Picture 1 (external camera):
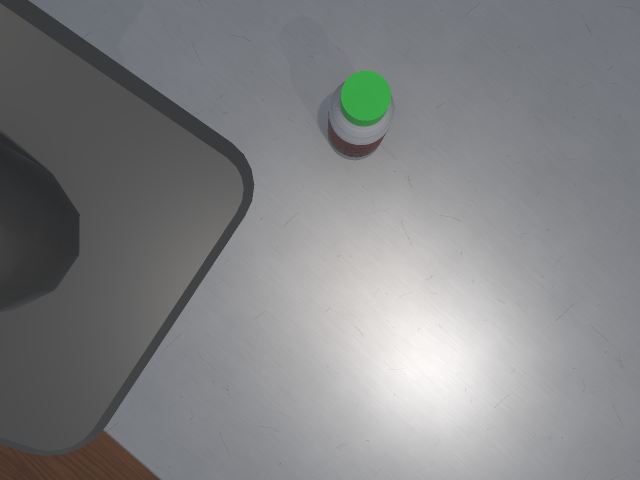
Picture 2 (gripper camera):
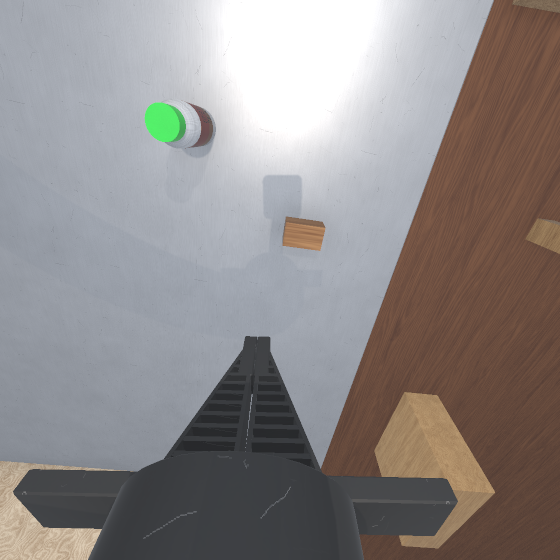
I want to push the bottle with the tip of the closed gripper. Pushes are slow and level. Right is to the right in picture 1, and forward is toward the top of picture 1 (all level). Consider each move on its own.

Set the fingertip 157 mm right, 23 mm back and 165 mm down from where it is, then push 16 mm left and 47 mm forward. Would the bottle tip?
Yes

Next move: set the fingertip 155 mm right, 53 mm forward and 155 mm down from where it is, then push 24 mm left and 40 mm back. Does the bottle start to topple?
Yes

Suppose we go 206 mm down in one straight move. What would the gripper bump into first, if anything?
Nothing

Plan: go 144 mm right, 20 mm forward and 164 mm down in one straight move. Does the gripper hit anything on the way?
Yes.
